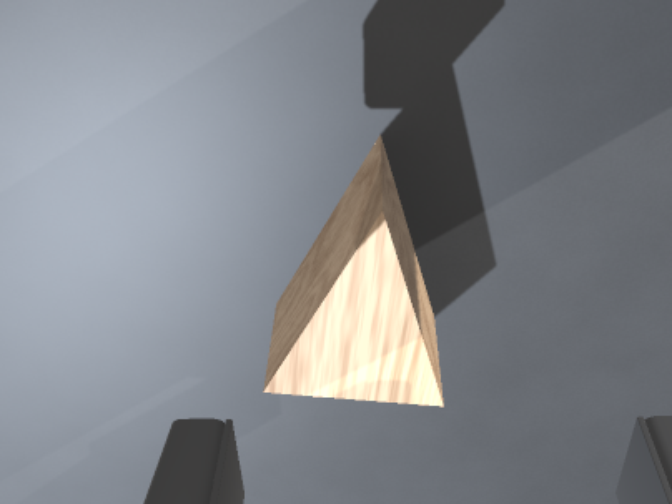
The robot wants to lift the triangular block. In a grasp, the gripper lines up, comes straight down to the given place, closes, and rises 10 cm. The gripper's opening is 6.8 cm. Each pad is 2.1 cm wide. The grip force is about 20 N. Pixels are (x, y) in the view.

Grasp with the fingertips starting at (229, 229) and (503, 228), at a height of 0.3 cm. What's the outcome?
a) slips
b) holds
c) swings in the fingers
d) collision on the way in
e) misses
b
